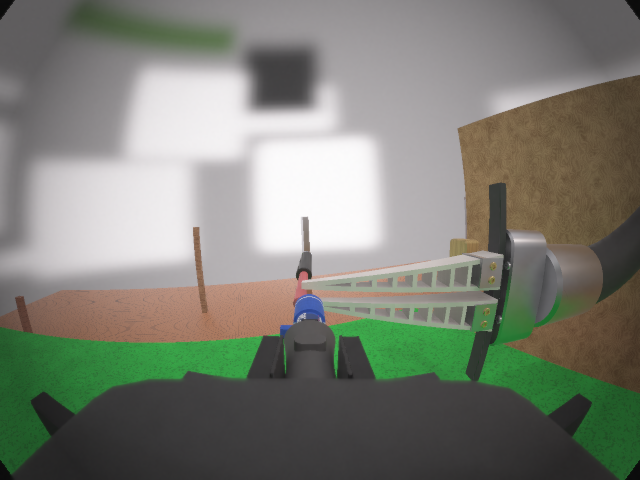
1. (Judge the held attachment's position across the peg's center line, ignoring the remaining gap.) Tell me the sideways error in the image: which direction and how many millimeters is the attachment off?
Right, 4.6 mm

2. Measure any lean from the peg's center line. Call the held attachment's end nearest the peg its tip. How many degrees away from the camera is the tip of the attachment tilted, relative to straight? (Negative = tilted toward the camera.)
-4°

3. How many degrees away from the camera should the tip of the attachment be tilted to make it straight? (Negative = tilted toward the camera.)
4°
